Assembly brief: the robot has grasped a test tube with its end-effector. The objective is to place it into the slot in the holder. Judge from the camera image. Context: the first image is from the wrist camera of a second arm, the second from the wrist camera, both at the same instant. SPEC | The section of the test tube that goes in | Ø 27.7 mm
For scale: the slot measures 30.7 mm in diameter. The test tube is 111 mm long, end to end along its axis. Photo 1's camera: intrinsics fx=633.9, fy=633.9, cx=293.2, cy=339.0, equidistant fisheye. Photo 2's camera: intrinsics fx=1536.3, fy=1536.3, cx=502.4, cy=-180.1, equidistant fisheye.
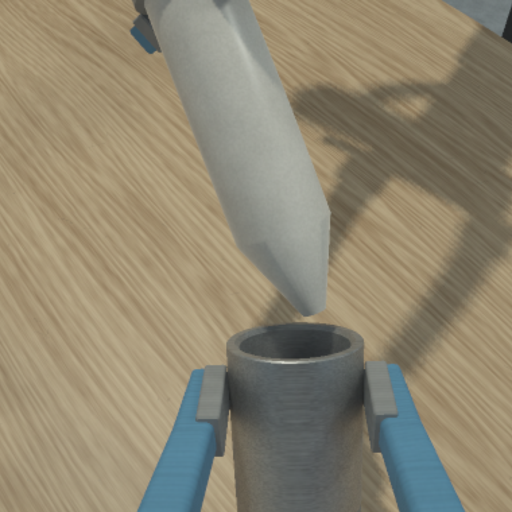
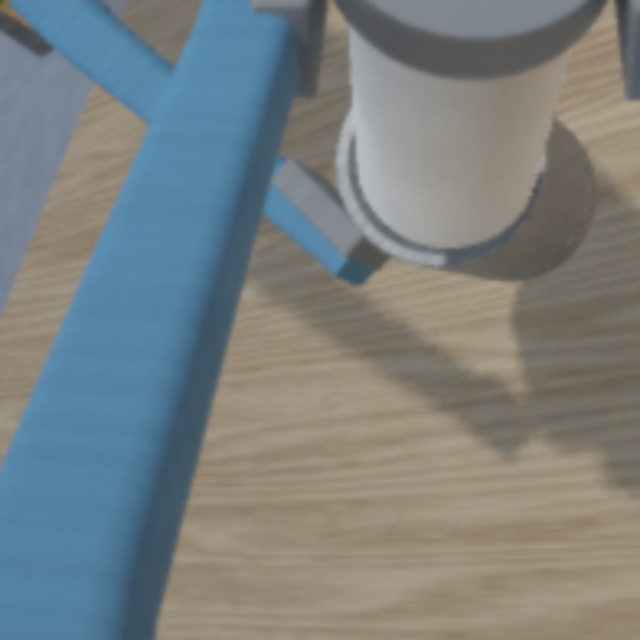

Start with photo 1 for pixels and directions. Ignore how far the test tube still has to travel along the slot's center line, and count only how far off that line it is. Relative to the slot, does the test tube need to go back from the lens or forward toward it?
Forward toward the lens, 7.7 mm.
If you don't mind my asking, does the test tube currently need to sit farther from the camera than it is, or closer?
closer
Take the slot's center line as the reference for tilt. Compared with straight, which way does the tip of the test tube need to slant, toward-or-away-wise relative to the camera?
Away from the camera
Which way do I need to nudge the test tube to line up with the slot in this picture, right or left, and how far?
Left, 5.6 mm
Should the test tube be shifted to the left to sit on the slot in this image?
Yes
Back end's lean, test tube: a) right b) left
b
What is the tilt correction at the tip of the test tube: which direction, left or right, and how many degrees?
Left, 19°
